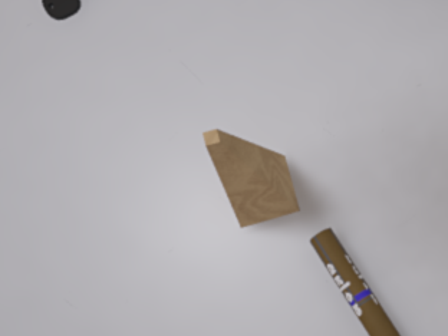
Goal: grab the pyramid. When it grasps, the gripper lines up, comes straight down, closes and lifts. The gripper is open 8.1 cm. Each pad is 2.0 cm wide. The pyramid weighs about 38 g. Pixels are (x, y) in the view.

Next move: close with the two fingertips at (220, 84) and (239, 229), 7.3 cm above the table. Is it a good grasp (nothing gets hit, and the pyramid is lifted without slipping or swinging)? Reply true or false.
true
